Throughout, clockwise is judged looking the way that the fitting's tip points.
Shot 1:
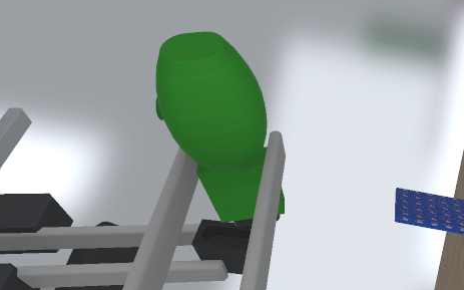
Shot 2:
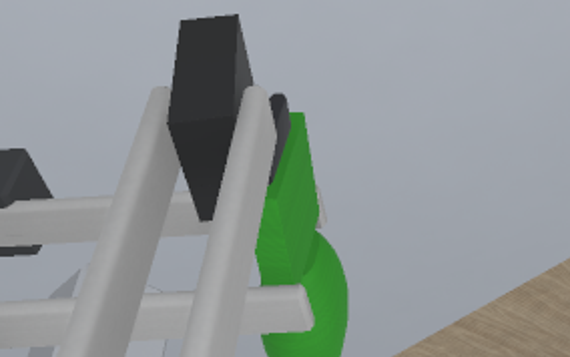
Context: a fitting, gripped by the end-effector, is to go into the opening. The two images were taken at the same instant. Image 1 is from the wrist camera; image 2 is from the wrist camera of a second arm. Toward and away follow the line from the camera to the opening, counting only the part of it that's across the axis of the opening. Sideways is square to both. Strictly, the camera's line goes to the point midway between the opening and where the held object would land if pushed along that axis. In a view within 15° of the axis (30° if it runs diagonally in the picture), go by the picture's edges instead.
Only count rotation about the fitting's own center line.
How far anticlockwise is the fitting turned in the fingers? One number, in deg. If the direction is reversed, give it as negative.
6
